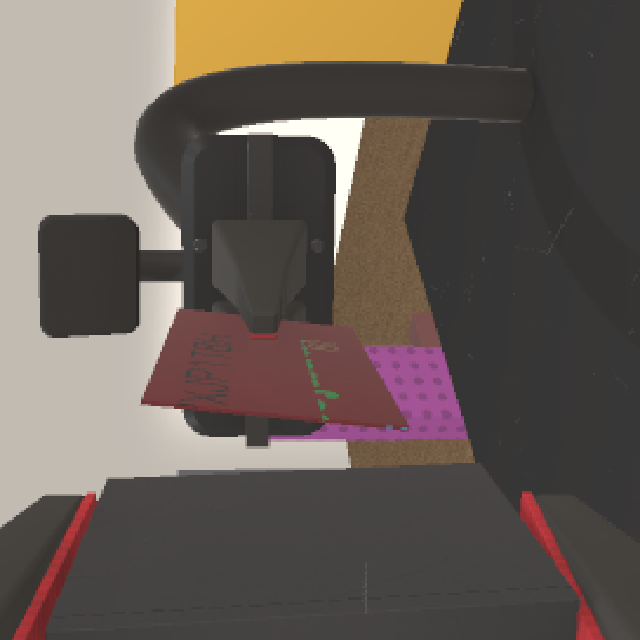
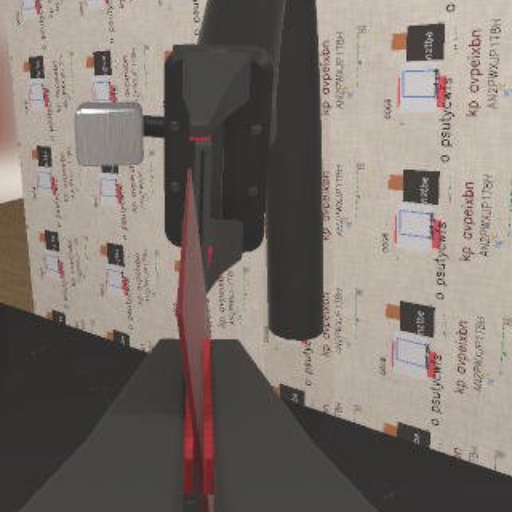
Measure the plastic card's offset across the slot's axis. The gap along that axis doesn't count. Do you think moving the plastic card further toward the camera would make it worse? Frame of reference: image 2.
Yes

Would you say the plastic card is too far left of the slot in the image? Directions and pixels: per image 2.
Yes

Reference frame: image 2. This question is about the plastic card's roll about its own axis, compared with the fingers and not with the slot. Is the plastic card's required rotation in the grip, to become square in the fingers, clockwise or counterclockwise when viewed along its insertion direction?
Clockwise

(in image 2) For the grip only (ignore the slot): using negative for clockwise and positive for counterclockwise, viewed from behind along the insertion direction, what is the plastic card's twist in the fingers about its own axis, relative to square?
6.6°

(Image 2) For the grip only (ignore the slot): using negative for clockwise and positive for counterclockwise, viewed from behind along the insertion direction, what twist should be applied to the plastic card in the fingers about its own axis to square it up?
-6.6°

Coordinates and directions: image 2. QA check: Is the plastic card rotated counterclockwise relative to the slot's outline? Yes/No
Yes
